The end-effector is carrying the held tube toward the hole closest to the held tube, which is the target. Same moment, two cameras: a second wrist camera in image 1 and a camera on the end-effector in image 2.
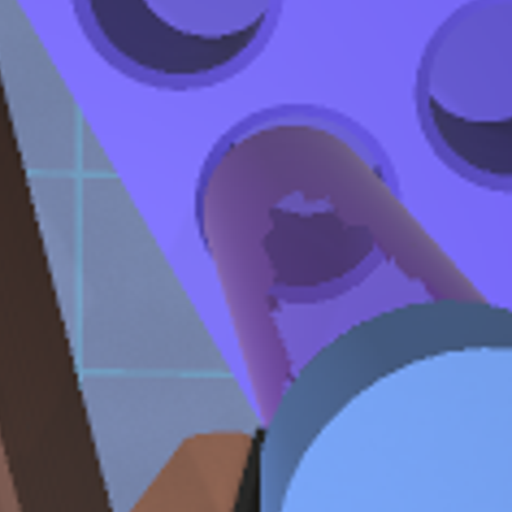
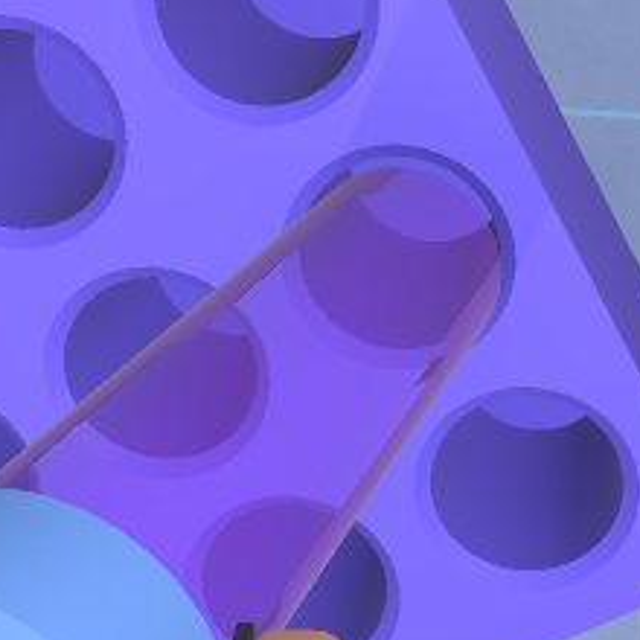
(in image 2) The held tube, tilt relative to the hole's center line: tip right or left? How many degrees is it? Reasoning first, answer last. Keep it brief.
Tip at (404, 263)
50 mm back along its center line: (261, 424)
If it were straight, that would be at (346, 431)
The difference has a component of 83.1 px left
At about 10.8 px/mm, that's 83.1 / 10.8 = 7.7 mm
Its tail end leans asin(7.7 / 50) = 9° that way, so its tip points right
Final answer: right, 9°
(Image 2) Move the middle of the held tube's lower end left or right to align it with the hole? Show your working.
Tip at (404, 263), hole at (397, 259)
Gap along the axis ≈ 1.9 mm
Pushed straight in, it lands at (406, 258)
Its miss has a component of 7.6 px right
Scale that way ≈ 8.15 px/mm
Offset = 7.6 / 8.15 = 0.9 mm
Final answer: left
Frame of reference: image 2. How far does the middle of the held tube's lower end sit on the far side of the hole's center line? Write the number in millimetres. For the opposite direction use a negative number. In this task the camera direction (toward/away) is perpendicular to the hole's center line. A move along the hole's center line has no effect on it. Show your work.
Image 2: tip at (404, 263), hole at (397, 259)
Image 1: tip at (290, 209), hole at (298, 205)
Let g be the gap along the axis, d the offset away from image 2's camera, and s the offset to the right in image 2
s ≈ 0.9 mm
In image 2 it looks 0.1 mm out along the axis: 0.33 g + 0.94 d - 0.01 s = 0.1
In image 1 it looks 0.8 mm out along the axis: 0.23 g - 0.96 d - 0.18 s = 0.8
Solving: g = 1.9 mm, d = -0.5 mm
Final answer: -0.5
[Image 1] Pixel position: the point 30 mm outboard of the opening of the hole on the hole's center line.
(290, 259)
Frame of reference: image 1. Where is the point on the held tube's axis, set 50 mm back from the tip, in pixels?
(348, 313)
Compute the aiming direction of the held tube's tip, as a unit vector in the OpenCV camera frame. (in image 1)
[-0.22, -0.20, 0.95]
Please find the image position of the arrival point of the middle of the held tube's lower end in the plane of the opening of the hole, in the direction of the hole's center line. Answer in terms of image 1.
(291, 206)
